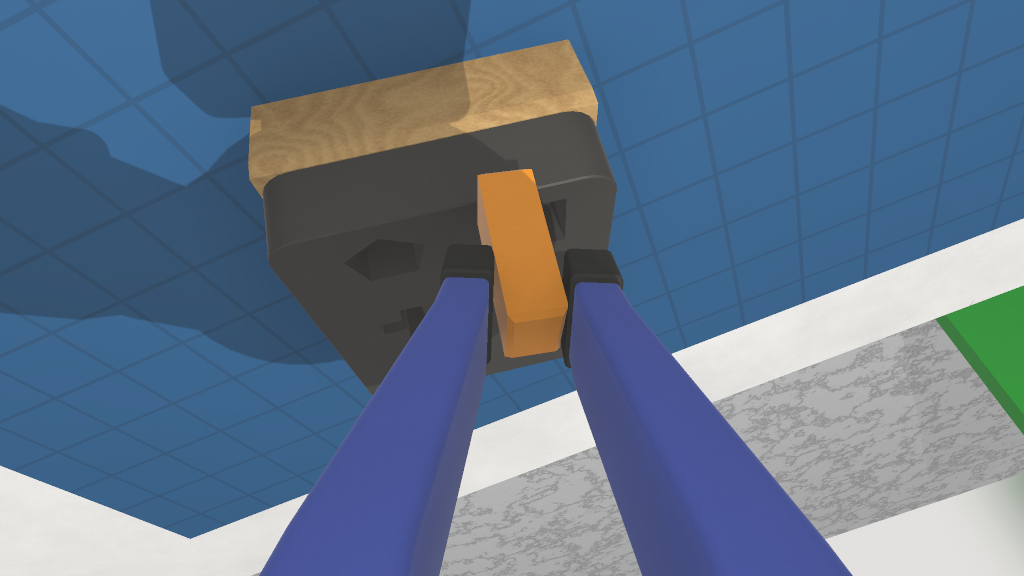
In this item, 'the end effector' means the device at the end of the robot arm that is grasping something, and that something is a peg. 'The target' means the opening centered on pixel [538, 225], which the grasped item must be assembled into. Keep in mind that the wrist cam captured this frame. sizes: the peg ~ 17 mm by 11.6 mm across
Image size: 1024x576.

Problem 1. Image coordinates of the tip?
[502, 193]
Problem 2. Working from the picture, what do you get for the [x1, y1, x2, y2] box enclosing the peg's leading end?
[481, 169, 524, 216]
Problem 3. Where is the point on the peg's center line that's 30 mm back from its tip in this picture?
[529, 309]
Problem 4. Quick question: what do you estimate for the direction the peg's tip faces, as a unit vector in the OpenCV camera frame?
[-0.19, -0.84, 0.51]
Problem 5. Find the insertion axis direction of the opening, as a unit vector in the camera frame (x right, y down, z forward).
[-0.22, -0.87, 0.43]
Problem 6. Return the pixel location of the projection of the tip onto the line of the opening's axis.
[539, 229]
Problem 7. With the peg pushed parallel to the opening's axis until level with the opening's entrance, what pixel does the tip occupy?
[501, 190]
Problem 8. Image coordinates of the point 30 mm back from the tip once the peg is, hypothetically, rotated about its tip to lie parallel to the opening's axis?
[535, 314]
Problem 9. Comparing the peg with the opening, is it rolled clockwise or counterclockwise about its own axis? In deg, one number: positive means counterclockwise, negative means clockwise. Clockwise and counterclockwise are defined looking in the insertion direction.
-6
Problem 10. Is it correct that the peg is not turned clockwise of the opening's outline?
No
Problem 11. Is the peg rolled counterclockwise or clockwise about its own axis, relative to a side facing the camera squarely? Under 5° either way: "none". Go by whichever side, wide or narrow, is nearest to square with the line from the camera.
Clockwise
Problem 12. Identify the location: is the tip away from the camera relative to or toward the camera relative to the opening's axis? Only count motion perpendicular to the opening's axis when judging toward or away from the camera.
Toward
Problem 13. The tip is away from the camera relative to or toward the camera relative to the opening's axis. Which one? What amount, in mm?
Toward, 19.6 mm
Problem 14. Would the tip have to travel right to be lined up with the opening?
Yes
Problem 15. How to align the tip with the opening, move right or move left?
Right
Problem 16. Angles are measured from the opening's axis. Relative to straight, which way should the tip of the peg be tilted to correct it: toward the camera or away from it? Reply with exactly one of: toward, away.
toward
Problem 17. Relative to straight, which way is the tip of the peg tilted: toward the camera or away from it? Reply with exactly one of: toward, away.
away
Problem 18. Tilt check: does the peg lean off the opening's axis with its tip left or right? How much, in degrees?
Right, 1°
